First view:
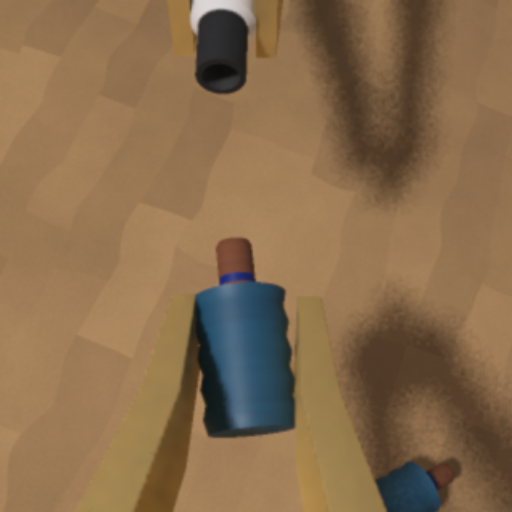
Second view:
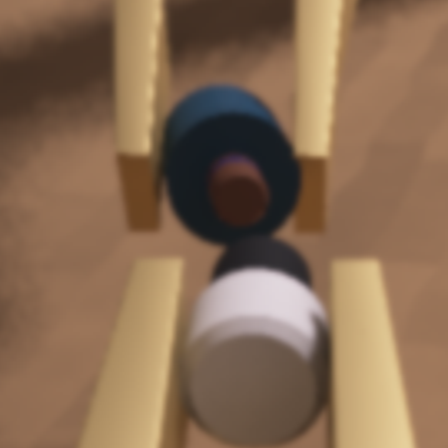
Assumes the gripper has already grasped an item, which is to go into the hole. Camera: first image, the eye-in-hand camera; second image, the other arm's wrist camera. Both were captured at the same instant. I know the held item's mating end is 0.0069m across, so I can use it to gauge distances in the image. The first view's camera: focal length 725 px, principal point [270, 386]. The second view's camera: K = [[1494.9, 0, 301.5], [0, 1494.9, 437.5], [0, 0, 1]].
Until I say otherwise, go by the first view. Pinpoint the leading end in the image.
[233, 243]
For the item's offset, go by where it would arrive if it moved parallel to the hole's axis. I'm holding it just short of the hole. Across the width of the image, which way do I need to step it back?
To the left.
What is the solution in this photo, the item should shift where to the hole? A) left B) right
A
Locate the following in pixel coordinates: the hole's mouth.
[220, 77]
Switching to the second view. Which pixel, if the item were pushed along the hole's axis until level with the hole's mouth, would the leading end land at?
[227, 314]
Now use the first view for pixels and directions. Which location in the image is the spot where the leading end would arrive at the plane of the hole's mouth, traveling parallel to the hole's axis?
[239, 89]
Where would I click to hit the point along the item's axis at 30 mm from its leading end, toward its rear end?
[249, 398]
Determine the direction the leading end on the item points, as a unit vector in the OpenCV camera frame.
[-0.10, -0.98, 0.16]
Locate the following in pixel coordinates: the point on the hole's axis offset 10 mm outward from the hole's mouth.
[218, 120]
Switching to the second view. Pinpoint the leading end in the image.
[240, 199]
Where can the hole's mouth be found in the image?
[261, 283]
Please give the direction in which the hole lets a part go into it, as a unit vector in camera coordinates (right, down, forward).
[0.00, 0.48, -0.88]
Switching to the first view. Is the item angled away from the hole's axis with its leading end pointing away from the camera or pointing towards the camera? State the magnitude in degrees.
towards, 6°
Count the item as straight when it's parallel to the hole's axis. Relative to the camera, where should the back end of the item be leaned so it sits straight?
Toward the camera
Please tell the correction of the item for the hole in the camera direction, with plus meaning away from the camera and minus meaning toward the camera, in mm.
-3.2 mm
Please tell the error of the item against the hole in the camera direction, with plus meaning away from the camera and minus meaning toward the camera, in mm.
+3.2 mm
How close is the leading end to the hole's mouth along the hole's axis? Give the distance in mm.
34.6 mm
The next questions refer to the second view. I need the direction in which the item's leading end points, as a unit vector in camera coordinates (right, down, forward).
[0.12, 0.37, -0.92]
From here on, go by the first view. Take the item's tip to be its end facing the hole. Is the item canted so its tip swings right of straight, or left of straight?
Left
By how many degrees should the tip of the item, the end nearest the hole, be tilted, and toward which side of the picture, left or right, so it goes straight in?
8° to the right
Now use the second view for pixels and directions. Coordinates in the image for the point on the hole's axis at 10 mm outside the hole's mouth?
[264, 246]
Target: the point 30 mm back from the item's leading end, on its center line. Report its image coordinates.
[222, 151]
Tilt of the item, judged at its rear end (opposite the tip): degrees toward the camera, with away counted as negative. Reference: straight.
-7°
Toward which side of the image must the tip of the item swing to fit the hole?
Left
